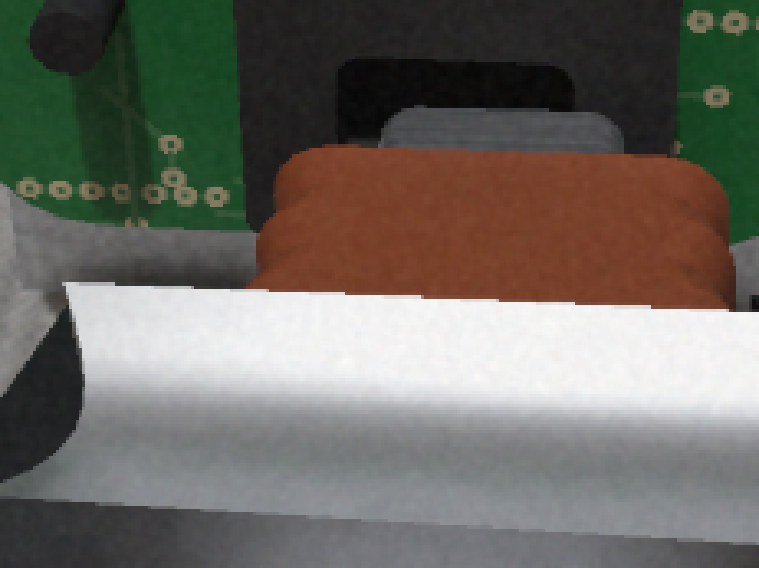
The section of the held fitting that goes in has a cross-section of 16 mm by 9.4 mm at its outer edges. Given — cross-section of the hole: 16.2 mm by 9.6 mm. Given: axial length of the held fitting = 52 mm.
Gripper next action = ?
Swing the held fitting's rear end 3° to the right, pivoting on its tip. Roll it 3° clockwise, as seen from its rear end. Shift the held fitting 4 mm to the left and 2 mm toward the viewer. Then guide it straight in.
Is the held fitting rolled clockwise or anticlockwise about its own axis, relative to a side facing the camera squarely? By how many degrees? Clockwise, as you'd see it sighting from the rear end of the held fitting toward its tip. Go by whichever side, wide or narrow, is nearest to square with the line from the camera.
7° anticlockwise
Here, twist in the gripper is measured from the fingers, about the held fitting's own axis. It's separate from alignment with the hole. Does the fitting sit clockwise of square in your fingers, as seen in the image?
No
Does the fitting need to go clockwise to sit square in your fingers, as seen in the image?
Yes
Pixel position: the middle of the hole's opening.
[454, 118]
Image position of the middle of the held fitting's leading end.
[505, 163]
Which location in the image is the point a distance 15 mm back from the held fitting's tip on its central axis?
[486, 354]
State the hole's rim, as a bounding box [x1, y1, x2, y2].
[335, 55, 575, 179]
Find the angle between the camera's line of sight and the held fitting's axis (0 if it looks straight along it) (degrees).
43
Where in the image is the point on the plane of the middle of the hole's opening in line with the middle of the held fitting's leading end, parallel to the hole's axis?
[505, 140]
